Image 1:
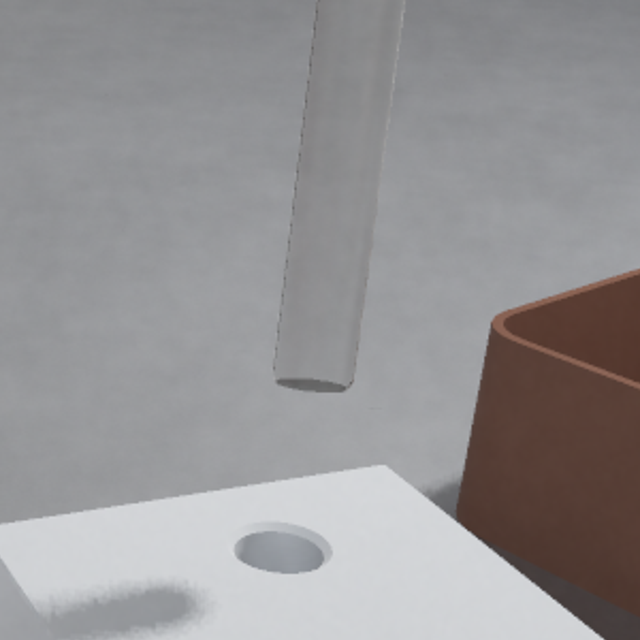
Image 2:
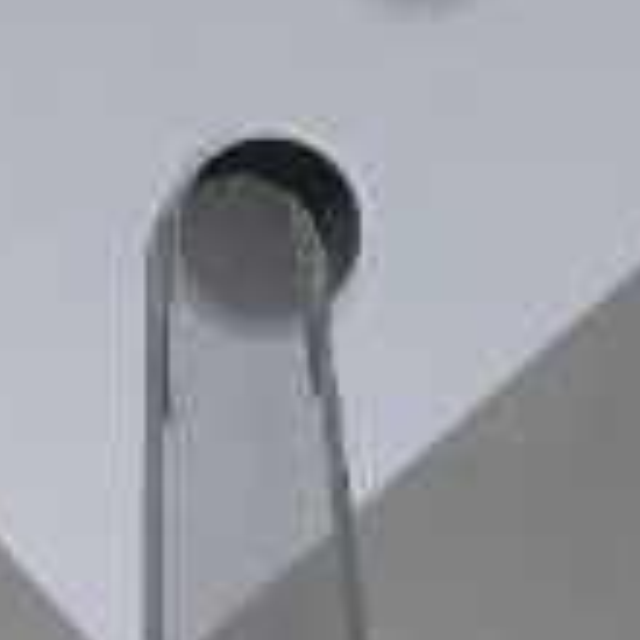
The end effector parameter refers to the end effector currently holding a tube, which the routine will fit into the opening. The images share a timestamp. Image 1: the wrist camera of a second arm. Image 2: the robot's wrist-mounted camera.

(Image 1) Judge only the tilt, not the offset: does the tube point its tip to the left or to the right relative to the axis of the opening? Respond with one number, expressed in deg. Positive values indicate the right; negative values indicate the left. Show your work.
Tip at [311, 385]
30 mm back along its center line: [343, 132]
If it were straight, that would be at [342, 140]
The difference has a component of 0.1 px to the right
At about 8.94 px/mm, that's 0.1 / 8.94 = 0.0 mm
Its back end leans asin(0.0 / 30) = 0° that way
Answer: 0
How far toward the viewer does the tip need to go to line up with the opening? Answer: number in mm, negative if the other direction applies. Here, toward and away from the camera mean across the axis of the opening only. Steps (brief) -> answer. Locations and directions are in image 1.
Tip at [311, 385], opening at [279, 546]
Gap along the axis ≈ 24.4 mm
Pushed straight in, it lands at [289, 557]
Its miss has a component of 8.8 px toward the viewer
Scale that way ≈ 3.75 px/mm
Offset = 8.8 / 3.75 = 2.3 mm
Answer: -2.3
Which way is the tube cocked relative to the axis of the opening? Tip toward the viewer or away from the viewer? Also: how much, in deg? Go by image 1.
toward, 13°
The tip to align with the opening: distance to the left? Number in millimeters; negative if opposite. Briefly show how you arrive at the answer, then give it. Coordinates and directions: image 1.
Tip at [311, 385], opening at [279, 546]
Gap along the axis ≈ 24.4 mm
Pushed straight in, it lands at [289, 557]
Its miss has a component of 11.2 px to the right
Scale that way ≈ 7.8 px/mm
Offset = 11.2 / 7.8 = 1.4 mm
Answer: 1.4
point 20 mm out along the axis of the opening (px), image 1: [296, 409]
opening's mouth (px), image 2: [269, 233]
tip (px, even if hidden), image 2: [233, 253]
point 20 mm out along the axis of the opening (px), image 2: [266, 279]
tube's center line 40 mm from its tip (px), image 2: [251, 577]
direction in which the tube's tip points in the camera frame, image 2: [-0.04, -0.54, 0.84]
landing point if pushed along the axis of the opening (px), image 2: [241, 199]
